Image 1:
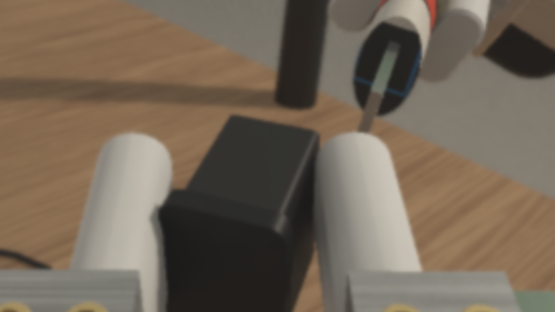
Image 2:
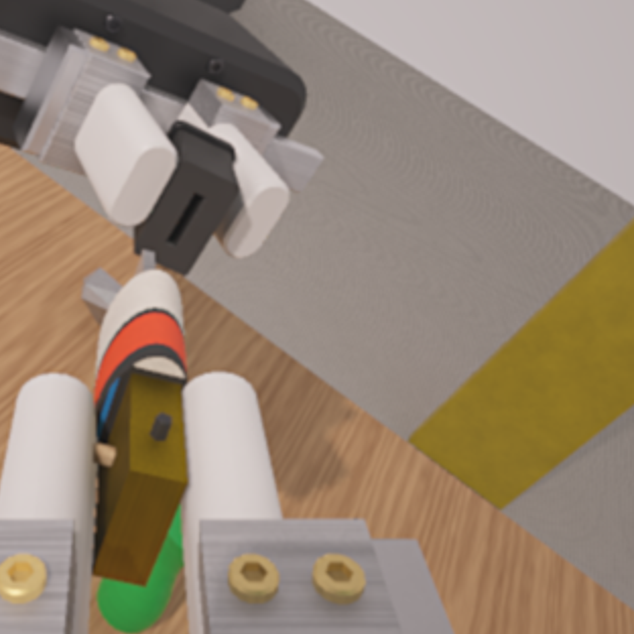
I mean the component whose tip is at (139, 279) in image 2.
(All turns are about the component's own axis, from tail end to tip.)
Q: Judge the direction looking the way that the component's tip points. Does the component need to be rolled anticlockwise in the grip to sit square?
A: Yes
